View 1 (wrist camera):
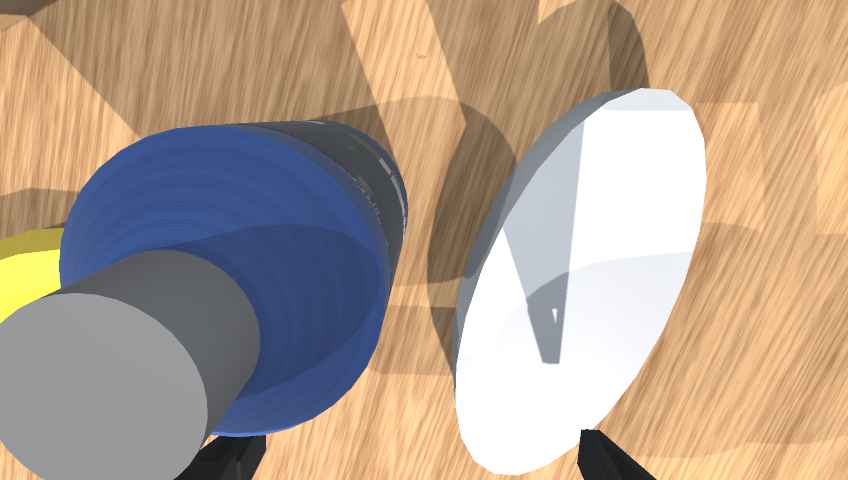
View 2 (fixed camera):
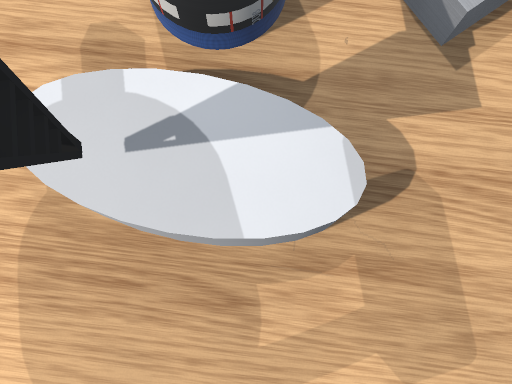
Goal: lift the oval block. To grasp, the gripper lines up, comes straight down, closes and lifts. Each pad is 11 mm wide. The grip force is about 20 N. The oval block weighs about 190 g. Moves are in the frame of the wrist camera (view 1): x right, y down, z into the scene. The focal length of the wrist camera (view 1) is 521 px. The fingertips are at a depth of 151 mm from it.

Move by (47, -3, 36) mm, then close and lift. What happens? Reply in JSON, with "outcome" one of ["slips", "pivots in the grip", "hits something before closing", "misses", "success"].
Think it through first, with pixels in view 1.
Open fingertips: (427, 388) and (681, 399)
Their height above the table: 20 mm
Way in: clear.
The fingers overlap it by 13 mm from their tips.
Width at the pads: 51 mm
Once gripped, the pads press on it about 15° from head-on.
Weight: about 190 g
Center of mass: (561, 283), 42 mm horizontally from the middle of where it's gripped
The pads can hold that.
Answer: {"outcome": "success"}

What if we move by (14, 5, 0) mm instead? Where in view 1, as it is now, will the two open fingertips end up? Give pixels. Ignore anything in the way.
(313, 449) and (626, 462)

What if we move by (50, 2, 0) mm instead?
(438, 441) and (752, 454)
